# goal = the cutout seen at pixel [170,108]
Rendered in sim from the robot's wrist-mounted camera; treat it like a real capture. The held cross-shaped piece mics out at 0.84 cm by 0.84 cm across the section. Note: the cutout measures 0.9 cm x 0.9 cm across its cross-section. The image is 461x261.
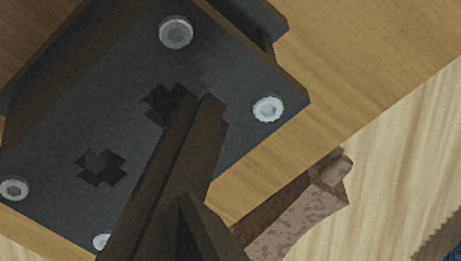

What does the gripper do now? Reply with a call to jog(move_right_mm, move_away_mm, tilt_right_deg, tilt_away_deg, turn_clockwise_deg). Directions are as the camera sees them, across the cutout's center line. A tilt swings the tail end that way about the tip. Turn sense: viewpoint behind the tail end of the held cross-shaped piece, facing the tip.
jog(-5.2, 5.6, 12, 16, 9)

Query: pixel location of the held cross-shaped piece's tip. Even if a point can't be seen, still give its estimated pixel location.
(202, 116)

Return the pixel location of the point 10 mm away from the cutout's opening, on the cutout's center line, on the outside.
(172, 144)

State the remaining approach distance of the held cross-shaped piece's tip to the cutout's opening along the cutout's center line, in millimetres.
10 mm

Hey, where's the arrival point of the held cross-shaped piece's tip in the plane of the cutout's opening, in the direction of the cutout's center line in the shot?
(198, 79)

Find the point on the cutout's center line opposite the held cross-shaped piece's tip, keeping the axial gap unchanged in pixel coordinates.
(172, 145)

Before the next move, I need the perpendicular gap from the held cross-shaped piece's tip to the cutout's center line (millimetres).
8 mm
